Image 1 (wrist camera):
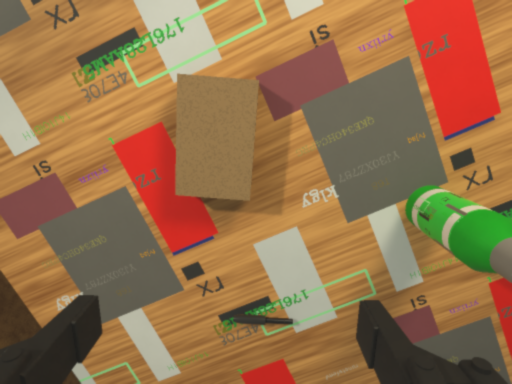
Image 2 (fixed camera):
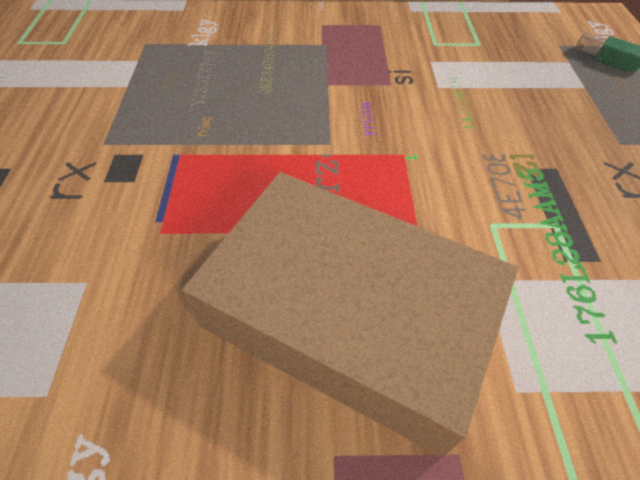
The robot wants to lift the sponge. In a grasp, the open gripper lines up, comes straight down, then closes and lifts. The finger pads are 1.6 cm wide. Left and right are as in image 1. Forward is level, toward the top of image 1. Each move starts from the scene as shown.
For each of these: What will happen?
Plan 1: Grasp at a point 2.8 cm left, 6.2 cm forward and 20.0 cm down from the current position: It's held firmly, and lifts cleanly.
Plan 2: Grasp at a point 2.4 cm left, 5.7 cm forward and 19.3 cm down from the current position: It's held firmly, and lifts cleanly.
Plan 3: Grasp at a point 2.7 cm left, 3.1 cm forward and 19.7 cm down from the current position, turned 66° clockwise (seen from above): A finger hits the sponge on the way in.
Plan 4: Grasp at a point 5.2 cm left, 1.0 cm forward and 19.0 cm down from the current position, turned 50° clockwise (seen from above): It slips out as the fingers close.
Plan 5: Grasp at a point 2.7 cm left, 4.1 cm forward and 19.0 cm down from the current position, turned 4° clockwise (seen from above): It's held firmly, and lifts cleanly.
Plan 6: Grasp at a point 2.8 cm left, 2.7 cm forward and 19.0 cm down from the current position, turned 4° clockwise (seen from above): It's held firmly, and lifts cleanly.
